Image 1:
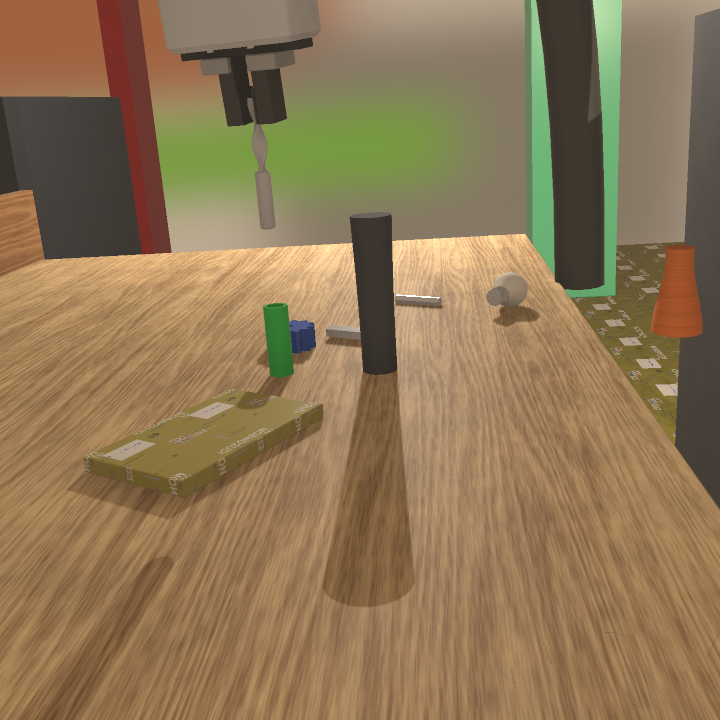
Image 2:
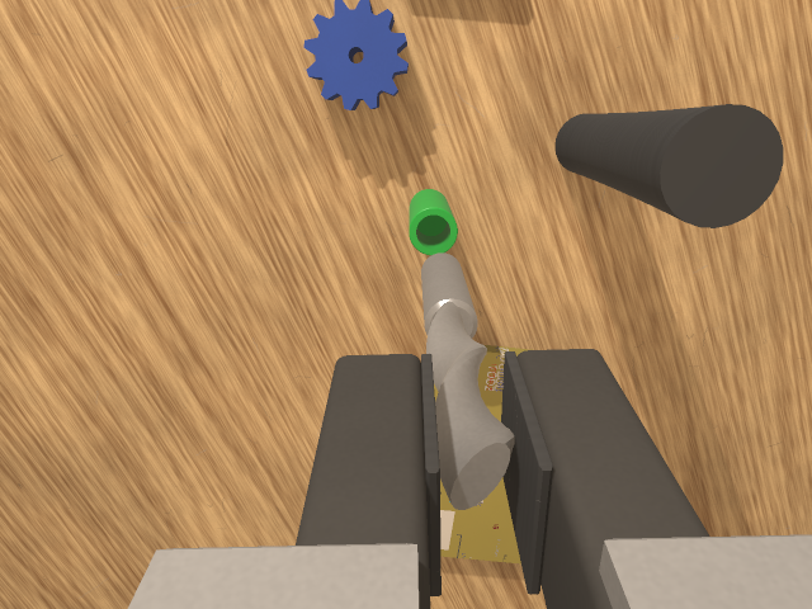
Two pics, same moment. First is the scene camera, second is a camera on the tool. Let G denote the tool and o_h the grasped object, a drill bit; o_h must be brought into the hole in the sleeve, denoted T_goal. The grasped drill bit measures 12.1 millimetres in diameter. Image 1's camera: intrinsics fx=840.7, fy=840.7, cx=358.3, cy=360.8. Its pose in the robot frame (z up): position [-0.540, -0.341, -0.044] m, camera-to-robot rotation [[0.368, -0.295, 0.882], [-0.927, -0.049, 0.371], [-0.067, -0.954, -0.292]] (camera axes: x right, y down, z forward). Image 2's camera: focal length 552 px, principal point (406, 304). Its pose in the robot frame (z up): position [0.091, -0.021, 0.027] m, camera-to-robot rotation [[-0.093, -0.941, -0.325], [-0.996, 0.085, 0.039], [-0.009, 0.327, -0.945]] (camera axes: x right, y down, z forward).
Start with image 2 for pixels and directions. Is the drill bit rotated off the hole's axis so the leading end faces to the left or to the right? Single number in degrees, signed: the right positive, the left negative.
0
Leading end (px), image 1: (268, 228)
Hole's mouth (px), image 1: (275, 305)
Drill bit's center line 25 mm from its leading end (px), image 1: (264, 196)
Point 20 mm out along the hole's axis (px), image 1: (272, 281)
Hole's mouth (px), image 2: (433, 232)
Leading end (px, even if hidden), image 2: (441, 271)
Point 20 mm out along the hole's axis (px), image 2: (435, 243)
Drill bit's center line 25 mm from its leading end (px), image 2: (446, 298)
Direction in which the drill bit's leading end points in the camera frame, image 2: [0.01, -0.33, 0.94]
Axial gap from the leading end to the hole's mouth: 61.8 mm
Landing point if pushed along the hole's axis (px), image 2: (433, 230)
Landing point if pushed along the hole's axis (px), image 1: (275, 305)
